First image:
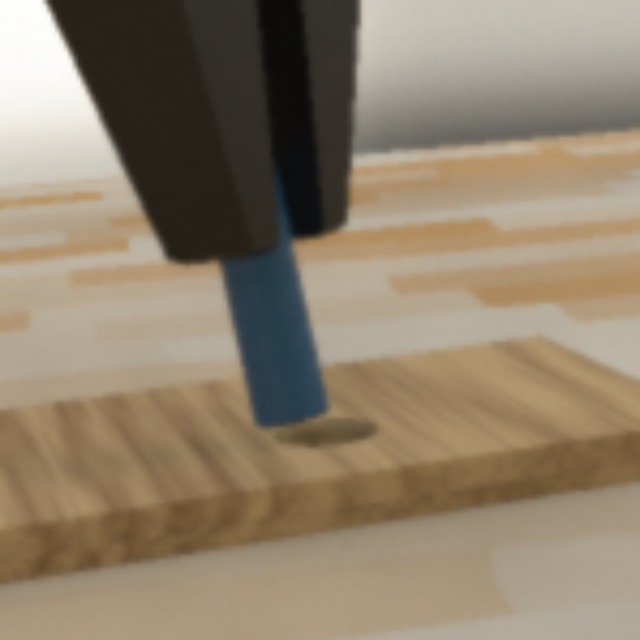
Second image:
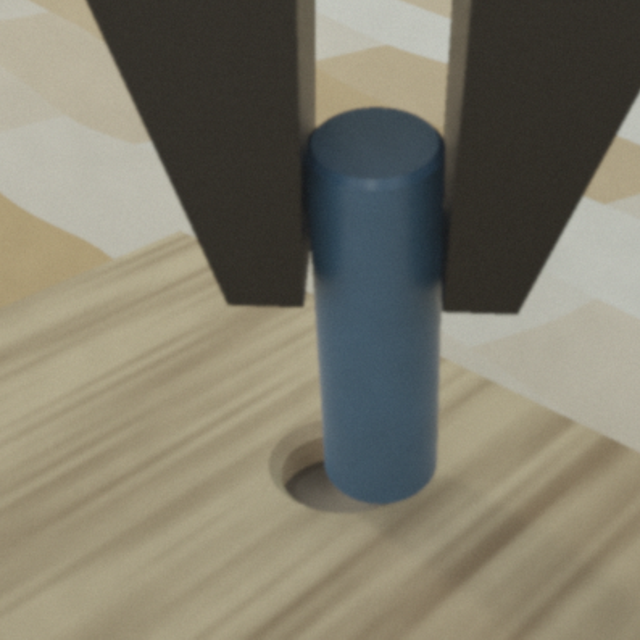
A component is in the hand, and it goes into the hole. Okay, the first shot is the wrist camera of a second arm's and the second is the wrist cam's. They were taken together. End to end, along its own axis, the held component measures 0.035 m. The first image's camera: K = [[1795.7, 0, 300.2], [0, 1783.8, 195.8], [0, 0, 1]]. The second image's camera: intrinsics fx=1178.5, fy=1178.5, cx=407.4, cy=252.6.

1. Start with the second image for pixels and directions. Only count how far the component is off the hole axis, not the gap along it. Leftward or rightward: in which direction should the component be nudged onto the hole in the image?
Leftward

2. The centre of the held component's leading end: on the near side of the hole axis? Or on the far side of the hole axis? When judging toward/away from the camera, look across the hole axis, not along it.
Near side

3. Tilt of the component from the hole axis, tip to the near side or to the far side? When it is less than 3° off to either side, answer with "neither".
Far side

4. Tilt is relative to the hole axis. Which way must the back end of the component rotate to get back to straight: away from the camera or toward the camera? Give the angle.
Away from the camera, 11.5°
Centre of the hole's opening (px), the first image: [326, 432]
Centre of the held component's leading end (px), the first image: [293, 420]
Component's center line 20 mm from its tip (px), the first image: [260, 273]
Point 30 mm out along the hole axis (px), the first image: [308, 210]
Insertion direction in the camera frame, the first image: [0.08, 0.99, 0.13]
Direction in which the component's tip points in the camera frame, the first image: [0.22, 0.98, -0.02]
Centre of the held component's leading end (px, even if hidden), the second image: [381, 462]
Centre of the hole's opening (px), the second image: [343, 463]
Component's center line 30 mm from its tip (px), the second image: [376, 200]
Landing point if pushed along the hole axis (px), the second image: [380, 482]
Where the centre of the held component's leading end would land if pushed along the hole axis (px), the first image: [294, 437]

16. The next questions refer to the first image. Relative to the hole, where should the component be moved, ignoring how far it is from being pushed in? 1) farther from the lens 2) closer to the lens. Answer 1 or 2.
1

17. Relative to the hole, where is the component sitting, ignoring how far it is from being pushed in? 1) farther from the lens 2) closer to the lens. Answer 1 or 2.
2
